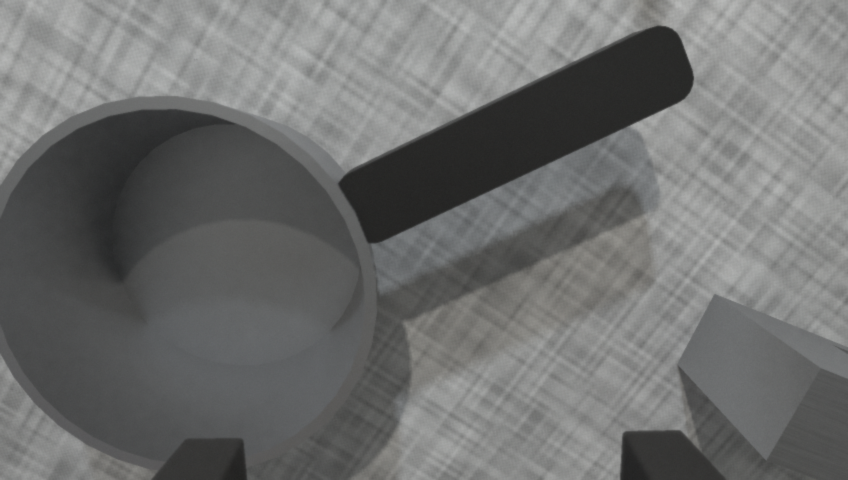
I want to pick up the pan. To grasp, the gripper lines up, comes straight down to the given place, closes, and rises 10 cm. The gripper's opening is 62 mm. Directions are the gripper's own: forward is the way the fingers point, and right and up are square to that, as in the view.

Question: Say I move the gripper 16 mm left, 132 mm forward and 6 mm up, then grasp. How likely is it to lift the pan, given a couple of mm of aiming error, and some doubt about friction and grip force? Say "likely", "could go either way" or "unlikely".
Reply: likely
